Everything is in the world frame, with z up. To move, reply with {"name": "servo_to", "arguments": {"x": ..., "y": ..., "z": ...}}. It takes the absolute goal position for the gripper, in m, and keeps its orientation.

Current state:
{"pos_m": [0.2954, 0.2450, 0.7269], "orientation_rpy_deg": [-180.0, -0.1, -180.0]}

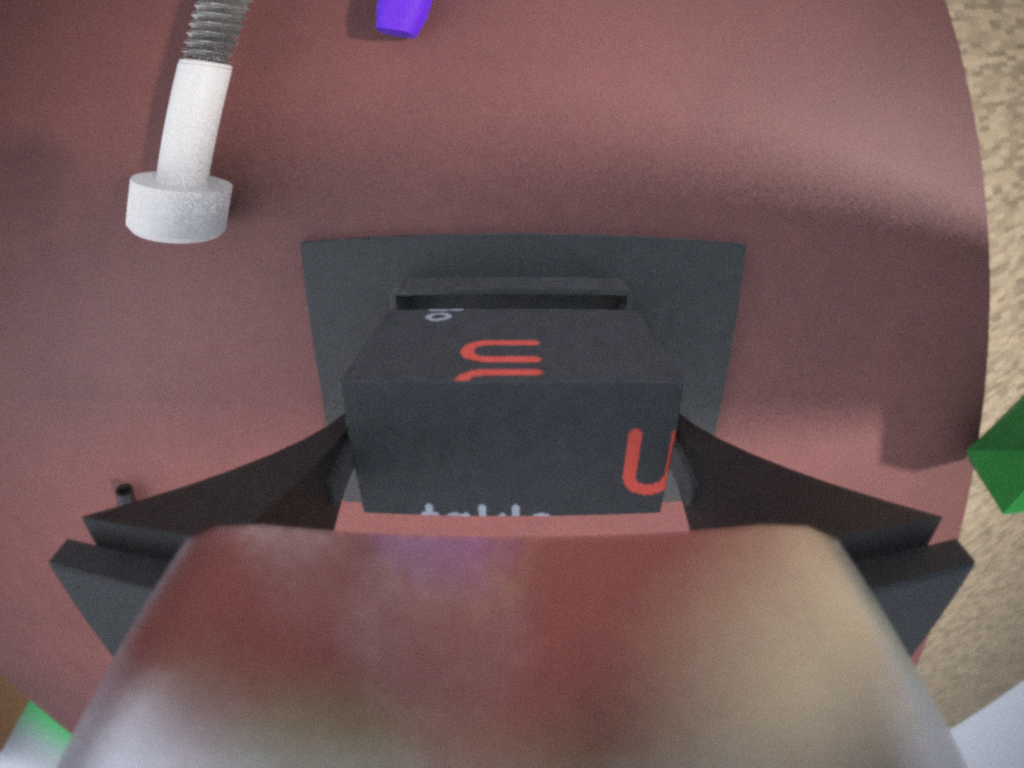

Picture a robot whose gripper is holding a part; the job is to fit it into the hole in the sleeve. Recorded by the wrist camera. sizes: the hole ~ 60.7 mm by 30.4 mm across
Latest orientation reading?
[-180.0, -0.1, -180.0]

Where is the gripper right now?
[0.2954, 0.2450, 0.7269]

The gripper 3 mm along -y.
{"name": "servo_to", "arguments": {"x": 0.2954, "y": 0.2420, "z": 0.7269}}
